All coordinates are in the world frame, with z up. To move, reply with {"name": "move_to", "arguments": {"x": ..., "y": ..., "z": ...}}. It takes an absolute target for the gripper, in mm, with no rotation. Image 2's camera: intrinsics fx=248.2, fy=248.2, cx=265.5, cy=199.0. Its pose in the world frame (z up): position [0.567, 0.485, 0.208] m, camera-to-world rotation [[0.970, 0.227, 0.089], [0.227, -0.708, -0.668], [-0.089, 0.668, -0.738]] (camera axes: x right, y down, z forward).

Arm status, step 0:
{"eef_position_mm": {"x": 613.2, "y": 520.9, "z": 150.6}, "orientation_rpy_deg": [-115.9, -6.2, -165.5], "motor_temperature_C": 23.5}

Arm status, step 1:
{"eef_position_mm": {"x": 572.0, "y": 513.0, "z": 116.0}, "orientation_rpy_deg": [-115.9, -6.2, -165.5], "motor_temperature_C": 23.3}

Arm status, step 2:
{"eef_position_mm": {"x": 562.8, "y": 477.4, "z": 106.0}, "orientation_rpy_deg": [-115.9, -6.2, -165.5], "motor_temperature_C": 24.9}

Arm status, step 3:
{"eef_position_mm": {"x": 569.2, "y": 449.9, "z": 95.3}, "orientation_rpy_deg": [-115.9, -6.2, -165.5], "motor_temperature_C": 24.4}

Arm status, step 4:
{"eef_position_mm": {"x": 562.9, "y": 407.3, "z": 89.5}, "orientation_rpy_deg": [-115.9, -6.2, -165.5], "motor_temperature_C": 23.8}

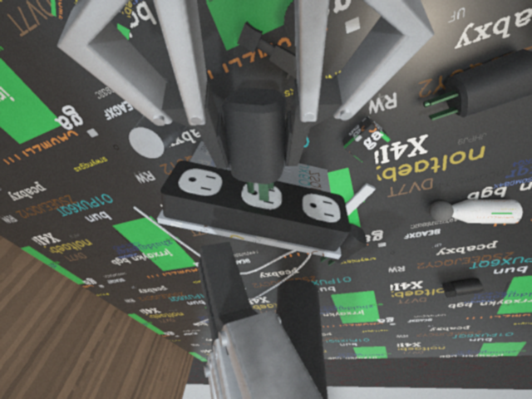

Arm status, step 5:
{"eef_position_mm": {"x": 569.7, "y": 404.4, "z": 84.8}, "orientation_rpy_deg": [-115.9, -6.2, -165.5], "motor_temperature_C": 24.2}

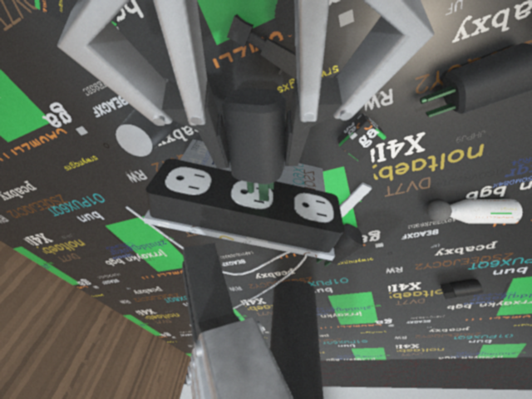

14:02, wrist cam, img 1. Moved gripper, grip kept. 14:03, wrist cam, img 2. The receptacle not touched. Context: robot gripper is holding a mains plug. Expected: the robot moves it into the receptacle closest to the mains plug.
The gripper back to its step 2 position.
{"name": "move_to", "arguments": {"x": 562.8, "y": 477.4, "z": 106.0}}
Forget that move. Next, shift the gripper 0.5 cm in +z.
{"name": "move_to", "arguments": {"x": 569.7, "y": 404.4, "z": 89.8}}
